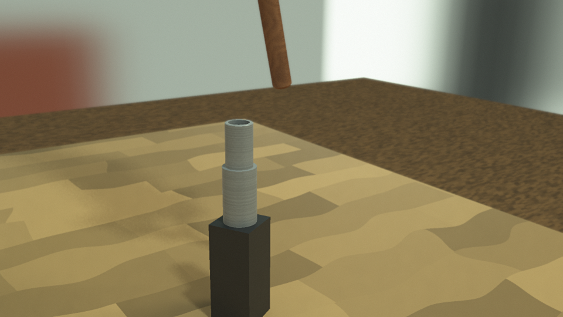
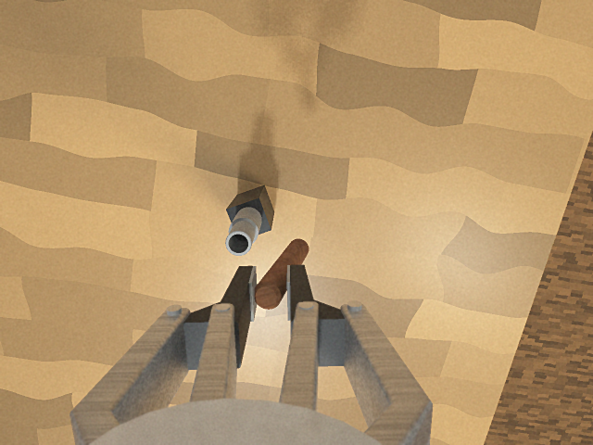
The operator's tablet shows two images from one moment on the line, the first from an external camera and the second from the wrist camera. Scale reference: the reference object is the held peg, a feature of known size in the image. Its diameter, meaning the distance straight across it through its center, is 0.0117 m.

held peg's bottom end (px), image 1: (282, 86)
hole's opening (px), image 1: (238, 122)
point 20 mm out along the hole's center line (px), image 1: (238, 86)
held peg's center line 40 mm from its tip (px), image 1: (271, 19)
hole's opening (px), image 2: (238, 243)
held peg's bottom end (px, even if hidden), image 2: (299, 247)
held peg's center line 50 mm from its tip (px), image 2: (277, 279)
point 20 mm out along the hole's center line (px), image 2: (233, 254)
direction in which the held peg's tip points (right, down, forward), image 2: [0.20, -0.22, 0.96]
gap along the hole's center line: 15.5 mm
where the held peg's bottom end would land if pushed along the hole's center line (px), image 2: (298, 239)
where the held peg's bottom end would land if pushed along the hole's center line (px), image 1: (282, 112)
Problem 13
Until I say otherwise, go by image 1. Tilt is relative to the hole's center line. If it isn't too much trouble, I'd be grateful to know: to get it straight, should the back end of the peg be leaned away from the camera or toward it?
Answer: Away
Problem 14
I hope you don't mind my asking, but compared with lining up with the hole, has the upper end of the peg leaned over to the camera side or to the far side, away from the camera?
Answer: Camera side
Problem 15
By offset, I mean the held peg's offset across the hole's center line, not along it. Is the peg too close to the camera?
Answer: No.
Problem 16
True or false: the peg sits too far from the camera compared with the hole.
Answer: True
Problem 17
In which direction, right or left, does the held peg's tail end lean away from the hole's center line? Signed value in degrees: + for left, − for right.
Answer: 10
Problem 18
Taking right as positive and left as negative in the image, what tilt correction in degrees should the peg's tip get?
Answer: -10°
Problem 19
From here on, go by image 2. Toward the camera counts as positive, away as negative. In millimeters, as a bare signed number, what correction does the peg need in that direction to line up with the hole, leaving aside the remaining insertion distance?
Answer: -9.1
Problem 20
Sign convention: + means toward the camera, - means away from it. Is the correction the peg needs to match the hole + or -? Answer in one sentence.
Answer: The correction is -.
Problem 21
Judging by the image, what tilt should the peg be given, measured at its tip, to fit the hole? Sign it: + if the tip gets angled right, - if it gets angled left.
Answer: -12°
